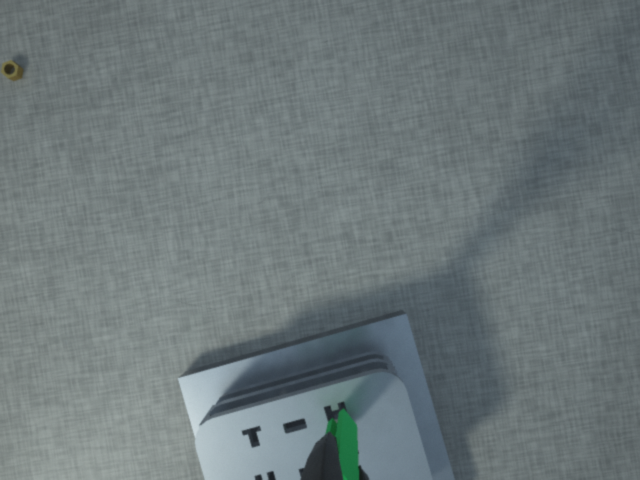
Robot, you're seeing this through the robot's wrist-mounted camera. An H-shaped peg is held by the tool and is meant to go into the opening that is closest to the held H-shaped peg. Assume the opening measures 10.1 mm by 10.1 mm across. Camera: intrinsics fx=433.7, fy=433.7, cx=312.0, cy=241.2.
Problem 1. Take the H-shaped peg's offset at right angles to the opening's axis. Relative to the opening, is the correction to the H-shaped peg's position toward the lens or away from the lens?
Toward the lens
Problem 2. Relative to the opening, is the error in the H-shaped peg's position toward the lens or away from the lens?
Away from the lens
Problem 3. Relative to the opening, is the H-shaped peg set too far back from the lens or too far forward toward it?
Too far back from the lens, 3.3 mm.
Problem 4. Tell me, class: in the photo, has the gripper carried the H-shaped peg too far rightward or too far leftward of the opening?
It has carried it too far rightward.
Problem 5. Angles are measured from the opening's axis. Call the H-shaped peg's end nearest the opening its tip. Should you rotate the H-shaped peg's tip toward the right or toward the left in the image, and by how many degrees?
Toward the left, 3°
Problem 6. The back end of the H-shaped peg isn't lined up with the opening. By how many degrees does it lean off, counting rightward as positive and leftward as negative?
-3°
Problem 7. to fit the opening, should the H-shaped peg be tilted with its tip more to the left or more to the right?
left
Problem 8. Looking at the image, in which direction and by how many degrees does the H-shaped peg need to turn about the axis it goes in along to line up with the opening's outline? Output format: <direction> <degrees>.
clockwise 25
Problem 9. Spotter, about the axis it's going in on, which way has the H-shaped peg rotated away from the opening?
Counterclockwise
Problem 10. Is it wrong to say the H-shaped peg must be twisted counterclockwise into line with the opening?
Yes
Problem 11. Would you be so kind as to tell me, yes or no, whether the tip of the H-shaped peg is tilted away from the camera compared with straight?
Yes
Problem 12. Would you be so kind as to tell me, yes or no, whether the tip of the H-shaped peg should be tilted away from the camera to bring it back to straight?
No
